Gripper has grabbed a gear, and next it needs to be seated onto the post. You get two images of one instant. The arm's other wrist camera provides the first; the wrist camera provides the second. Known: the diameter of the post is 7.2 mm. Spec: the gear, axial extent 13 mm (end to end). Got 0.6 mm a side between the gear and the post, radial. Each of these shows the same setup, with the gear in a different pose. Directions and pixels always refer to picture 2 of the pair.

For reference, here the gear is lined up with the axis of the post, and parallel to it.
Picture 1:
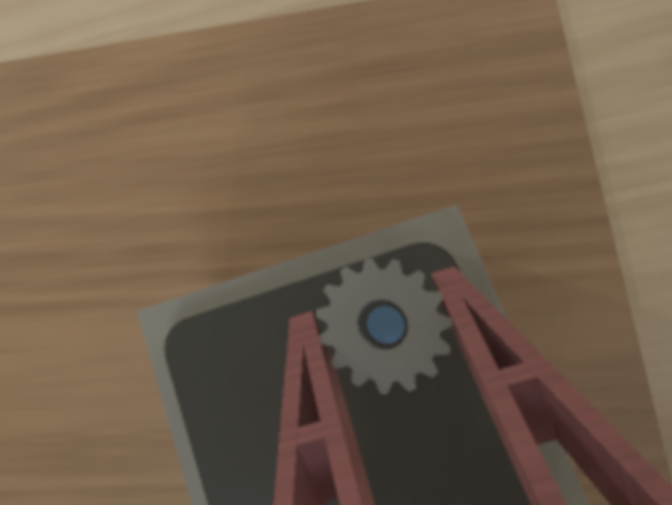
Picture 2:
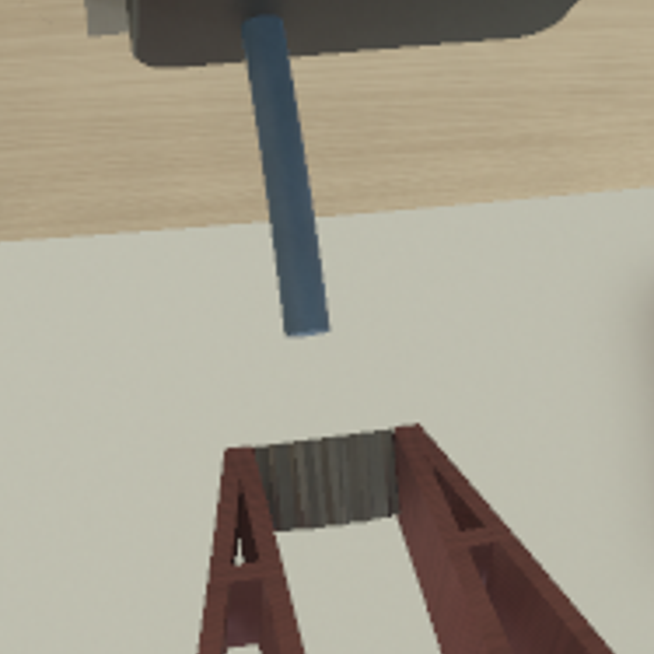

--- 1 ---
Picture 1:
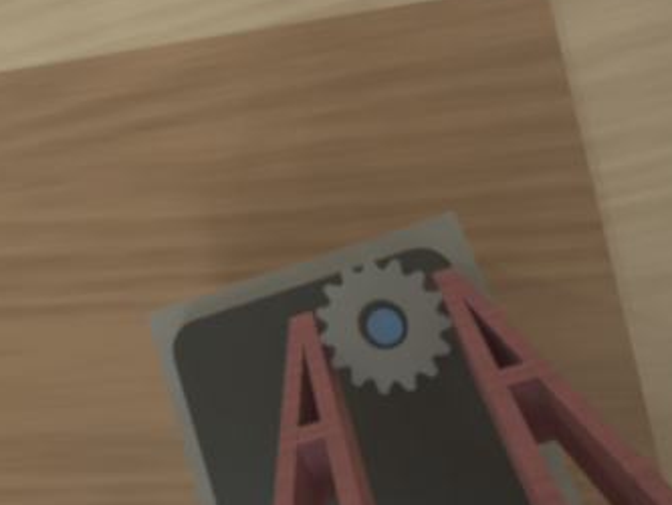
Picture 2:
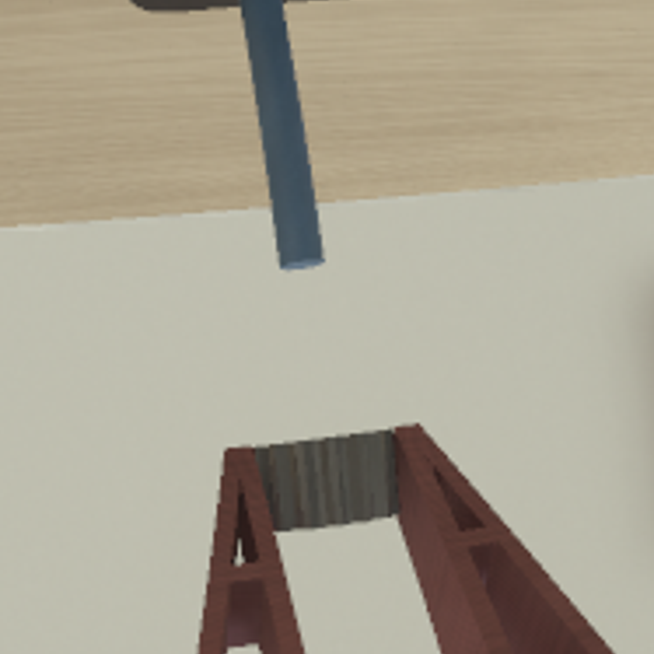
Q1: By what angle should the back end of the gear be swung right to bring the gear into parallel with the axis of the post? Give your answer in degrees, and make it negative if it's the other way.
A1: 0
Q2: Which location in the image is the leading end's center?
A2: [319, 438]
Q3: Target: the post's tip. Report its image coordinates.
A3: [302, 265]
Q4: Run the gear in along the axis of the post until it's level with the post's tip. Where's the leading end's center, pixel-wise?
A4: [298, 265]

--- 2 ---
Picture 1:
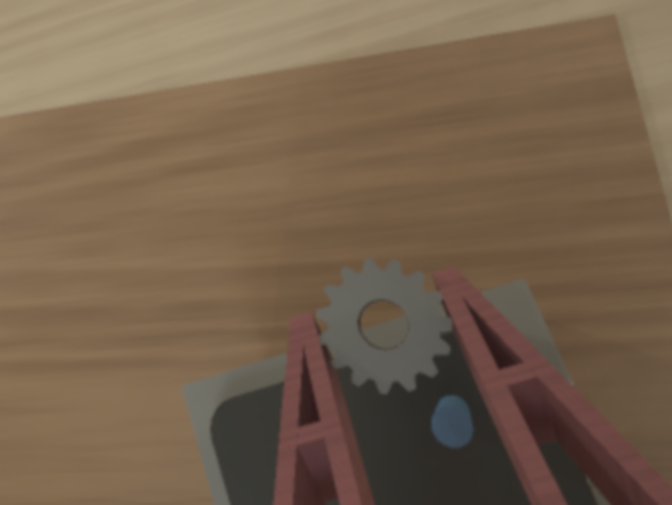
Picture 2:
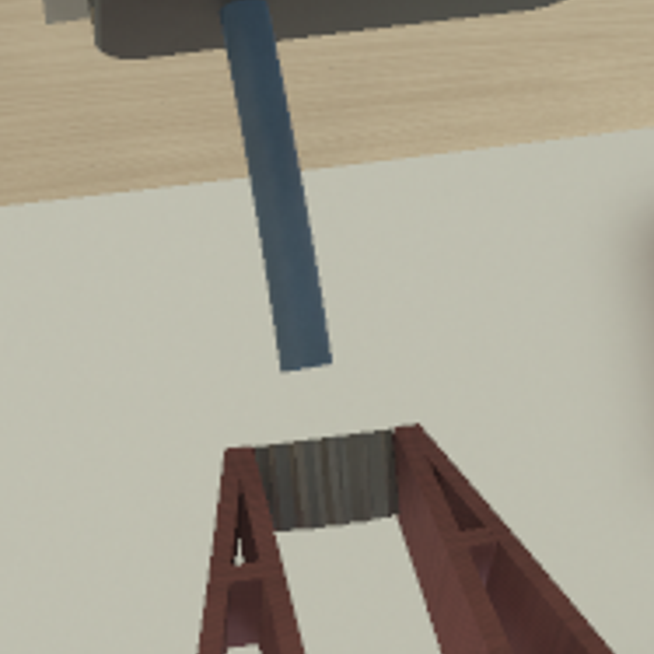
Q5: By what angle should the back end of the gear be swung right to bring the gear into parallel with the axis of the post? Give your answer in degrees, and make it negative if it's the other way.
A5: 2
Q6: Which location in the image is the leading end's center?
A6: [319, 438]
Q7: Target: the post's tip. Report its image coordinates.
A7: [306, 368]
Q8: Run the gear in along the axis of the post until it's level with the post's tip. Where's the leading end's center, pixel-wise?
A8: [309, 370]

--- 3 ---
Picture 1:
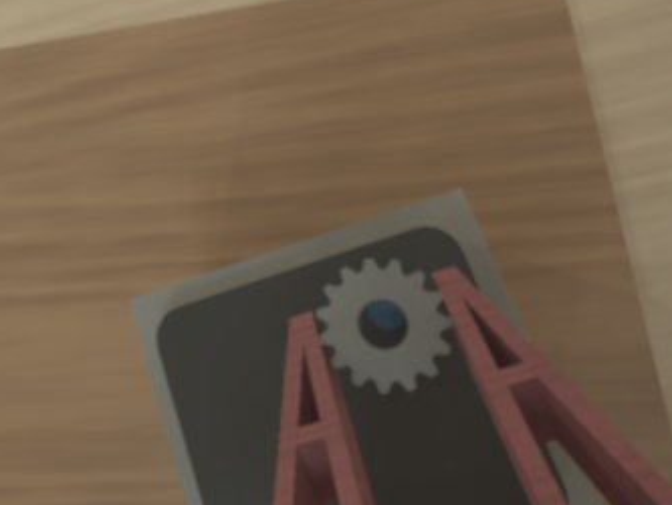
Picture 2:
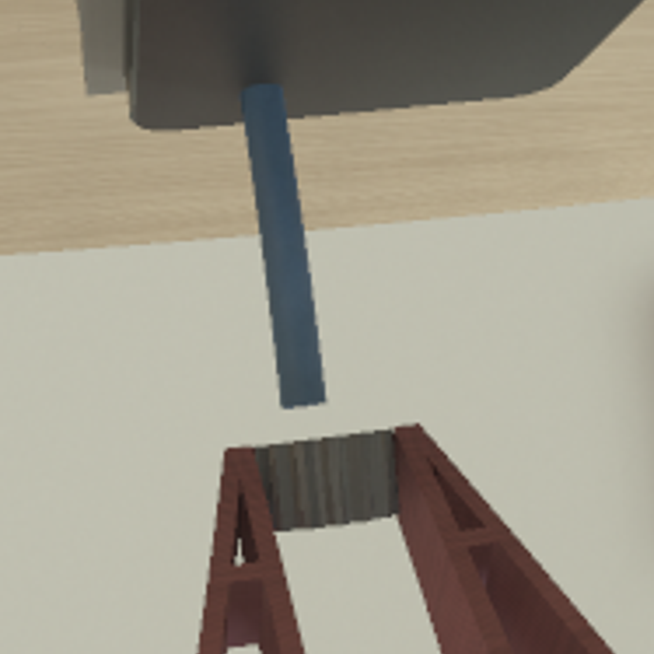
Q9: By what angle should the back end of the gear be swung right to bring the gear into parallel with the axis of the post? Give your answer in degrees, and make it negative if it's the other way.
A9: 0
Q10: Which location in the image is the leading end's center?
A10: [319, 438]
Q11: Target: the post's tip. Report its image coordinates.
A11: [303, 406]
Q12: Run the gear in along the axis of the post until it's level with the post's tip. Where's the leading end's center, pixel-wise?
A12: [315, 403]
